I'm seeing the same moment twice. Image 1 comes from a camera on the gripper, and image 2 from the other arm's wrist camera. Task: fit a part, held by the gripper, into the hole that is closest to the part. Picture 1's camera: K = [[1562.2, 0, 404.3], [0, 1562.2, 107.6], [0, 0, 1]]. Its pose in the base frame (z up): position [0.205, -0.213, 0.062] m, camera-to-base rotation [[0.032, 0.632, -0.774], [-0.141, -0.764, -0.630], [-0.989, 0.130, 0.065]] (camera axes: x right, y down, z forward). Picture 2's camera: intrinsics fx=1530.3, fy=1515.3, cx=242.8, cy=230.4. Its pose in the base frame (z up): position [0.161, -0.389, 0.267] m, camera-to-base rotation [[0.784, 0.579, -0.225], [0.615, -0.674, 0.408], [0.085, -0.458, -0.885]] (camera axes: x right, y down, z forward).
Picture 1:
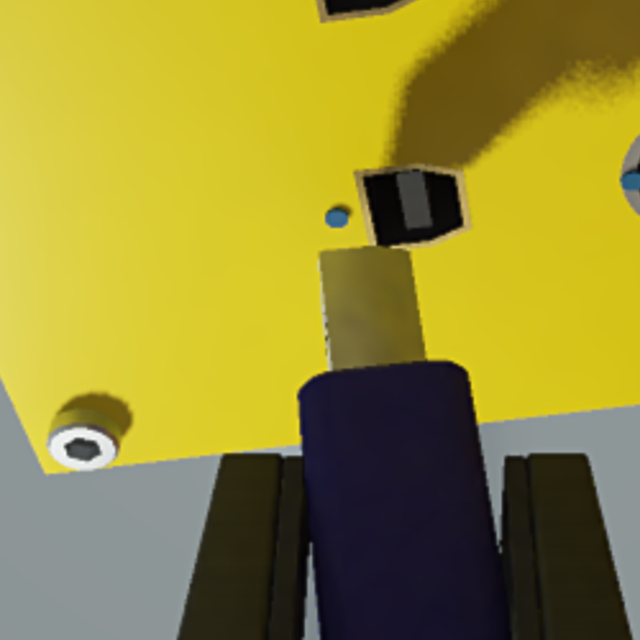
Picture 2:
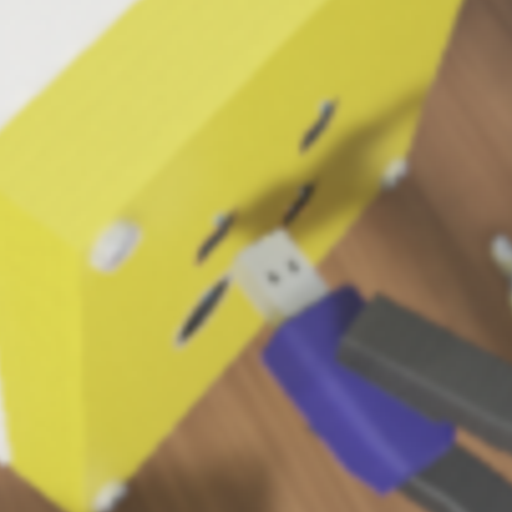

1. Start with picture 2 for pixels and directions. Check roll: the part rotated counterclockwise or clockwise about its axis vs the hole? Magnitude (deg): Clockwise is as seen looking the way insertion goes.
8° clockwise
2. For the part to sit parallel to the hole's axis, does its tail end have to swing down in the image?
No
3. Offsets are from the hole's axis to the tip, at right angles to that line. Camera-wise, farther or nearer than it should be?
Nearer
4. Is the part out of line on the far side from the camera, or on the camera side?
On the camera side, 4 mm.
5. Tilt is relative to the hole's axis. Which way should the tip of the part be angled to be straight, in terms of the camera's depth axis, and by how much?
Toward the camera, 3°
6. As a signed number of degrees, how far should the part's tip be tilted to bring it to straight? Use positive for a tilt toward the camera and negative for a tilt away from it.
+3°
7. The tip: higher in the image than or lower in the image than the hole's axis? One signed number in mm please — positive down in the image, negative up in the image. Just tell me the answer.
-2
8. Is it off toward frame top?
Yes
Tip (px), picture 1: [364, 270]
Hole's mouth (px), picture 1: [414, 206]
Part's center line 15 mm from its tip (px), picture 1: [386, 441]
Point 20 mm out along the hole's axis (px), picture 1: [424, 390]
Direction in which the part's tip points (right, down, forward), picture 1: [-0.13, -0.80, 0.59]
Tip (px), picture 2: [251, 253]
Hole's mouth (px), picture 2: [214, 239]
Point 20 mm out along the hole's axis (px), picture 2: [325, 321]
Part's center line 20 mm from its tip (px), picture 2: [339, 363]
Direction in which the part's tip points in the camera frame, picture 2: [-0.60, -0.76, 0.26]
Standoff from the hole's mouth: 7 mm
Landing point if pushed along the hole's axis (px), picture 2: [215, 226]
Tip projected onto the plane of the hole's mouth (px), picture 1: [363, 215]
